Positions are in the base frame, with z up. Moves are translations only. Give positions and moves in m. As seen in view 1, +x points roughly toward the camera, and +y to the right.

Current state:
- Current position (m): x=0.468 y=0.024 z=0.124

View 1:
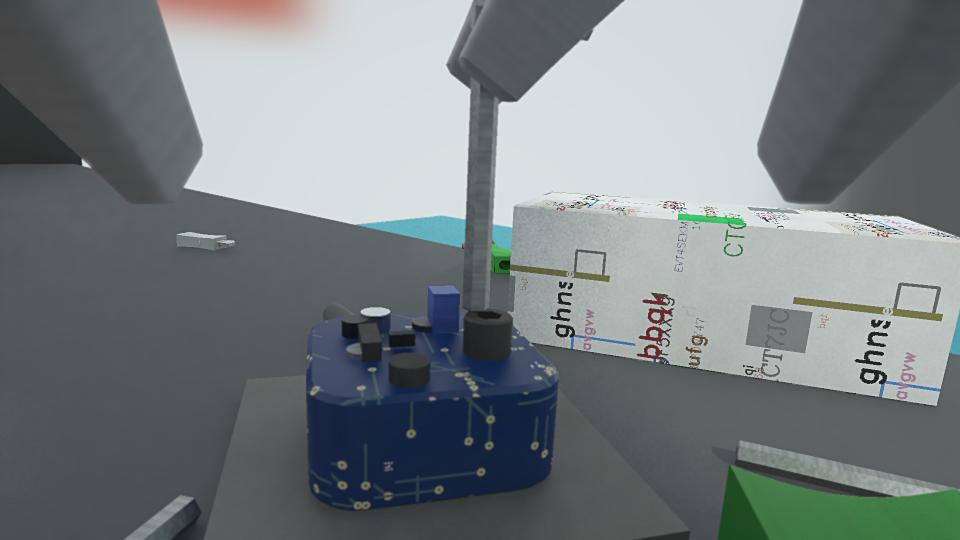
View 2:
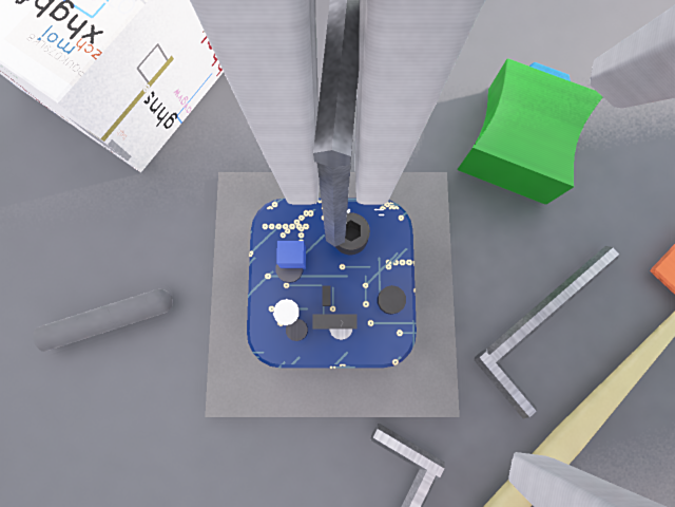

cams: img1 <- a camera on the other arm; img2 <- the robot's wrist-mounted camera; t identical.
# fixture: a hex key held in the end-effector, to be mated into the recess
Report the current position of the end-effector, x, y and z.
x=0.468 y=0.024 z=0.124
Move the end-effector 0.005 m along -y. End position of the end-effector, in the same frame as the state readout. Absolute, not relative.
x=0.468 y=0.019 z=0.124
